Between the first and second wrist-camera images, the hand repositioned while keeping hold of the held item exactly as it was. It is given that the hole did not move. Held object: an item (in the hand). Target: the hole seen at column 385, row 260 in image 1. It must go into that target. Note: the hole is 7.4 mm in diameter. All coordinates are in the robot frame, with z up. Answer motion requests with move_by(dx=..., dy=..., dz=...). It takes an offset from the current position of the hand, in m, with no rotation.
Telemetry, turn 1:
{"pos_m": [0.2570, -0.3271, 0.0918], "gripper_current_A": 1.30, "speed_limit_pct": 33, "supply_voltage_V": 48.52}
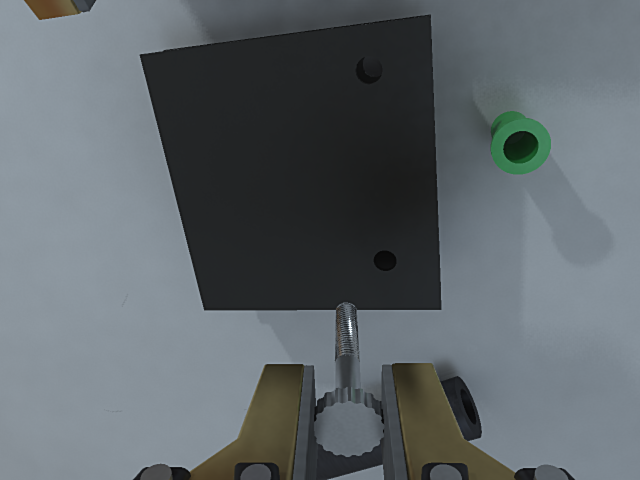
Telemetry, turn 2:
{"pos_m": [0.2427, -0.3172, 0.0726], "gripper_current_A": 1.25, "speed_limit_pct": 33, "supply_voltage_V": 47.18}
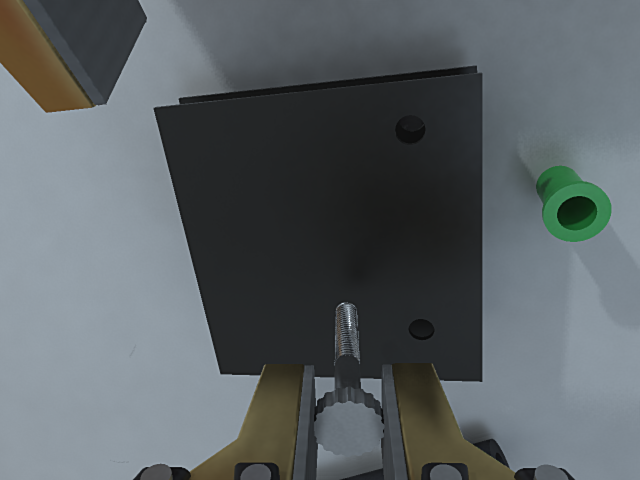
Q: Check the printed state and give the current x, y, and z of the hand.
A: [0.2427, -0.3172, 0.0726]
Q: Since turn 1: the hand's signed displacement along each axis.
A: [-0.0143, 0.0099, -0.0192]
